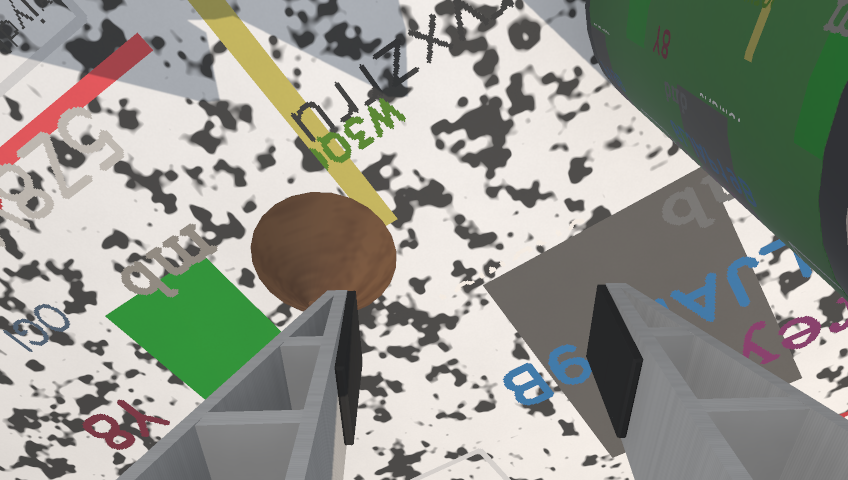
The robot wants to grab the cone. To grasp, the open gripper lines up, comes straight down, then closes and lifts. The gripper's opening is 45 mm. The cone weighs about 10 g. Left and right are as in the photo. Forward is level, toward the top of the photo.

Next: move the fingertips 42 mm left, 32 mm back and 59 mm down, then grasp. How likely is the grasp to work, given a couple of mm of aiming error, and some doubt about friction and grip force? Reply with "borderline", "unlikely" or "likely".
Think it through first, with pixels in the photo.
Open fingertips: (246, 289) and (391, 285)
Their height above the table: 17 mm
Way in: clear.
The fingers overlap it by 9 mm from their tips.
They meet a corner or a slope.
That's too steep for friction to hold.
Answer: unlikely
